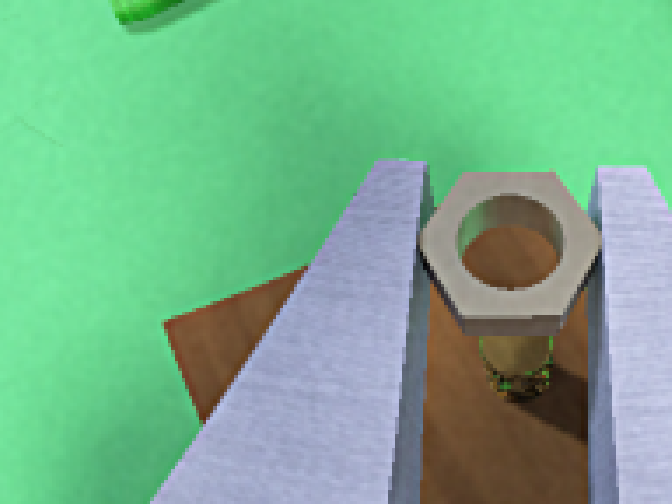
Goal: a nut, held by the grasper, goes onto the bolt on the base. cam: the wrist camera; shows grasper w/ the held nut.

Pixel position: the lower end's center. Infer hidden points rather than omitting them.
(510, 268)

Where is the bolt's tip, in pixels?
(515, 343)

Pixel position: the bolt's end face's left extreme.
(479, 343)

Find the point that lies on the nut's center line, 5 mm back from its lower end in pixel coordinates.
(510, 252)

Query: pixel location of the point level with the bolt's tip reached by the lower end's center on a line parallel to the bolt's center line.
(515, 324)

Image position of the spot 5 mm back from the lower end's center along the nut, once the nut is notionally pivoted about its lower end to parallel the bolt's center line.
(508, 253)

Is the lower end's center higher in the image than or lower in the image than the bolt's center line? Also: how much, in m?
higher, 0.0028 m

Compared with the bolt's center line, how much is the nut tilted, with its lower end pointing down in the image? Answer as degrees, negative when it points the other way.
1
